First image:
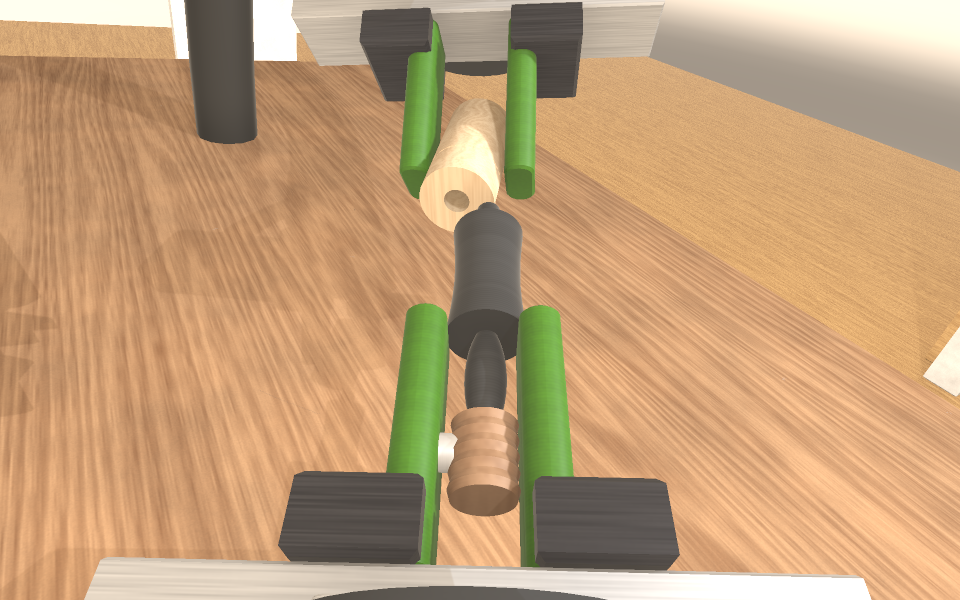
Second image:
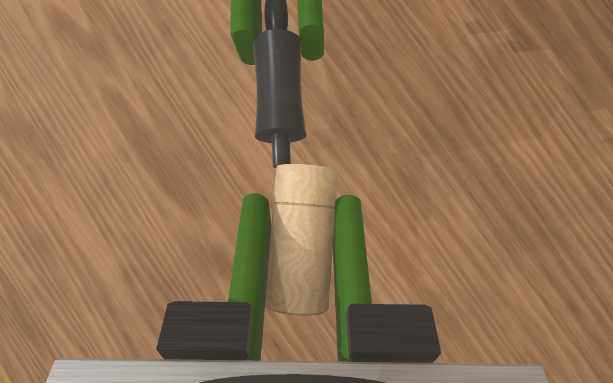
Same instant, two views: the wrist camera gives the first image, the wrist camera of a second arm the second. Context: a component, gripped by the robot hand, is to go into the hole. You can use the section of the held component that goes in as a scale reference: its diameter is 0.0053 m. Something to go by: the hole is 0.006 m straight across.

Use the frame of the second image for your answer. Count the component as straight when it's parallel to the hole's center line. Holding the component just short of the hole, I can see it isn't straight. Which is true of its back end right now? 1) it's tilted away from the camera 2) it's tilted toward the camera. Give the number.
1

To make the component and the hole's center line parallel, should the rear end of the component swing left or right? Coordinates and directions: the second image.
right

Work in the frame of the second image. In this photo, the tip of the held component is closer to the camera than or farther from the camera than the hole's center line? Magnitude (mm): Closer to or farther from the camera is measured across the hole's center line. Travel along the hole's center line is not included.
2 mm farther

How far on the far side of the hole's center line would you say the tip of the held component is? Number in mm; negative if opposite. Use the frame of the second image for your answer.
+2

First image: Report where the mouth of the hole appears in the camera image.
[456, 201]

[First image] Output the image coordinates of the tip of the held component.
[488, 210]

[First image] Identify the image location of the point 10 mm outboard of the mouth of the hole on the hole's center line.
[448, 225]

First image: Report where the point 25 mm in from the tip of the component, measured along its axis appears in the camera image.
[487, 285]

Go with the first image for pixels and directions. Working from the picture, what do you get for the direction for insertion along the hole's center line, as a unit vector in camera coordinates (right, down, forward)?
[0.15, -0.65, 0.74]

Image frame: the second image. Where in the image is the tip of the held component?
[281, 166]

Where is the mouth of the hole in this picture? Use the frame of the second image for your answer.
[307, 169]

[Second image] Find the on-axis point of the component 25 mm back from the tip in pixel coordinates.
[278, 85]

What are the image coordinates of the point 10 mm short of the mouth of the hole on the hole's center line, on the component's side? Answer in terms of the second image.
[309, 134]

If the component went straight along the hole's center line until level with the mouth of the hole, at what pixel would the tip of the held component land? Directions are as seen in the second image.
[281, 168]

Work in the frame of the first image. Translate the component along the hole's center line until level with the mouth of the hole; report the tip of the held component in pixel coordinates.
[488, 209]
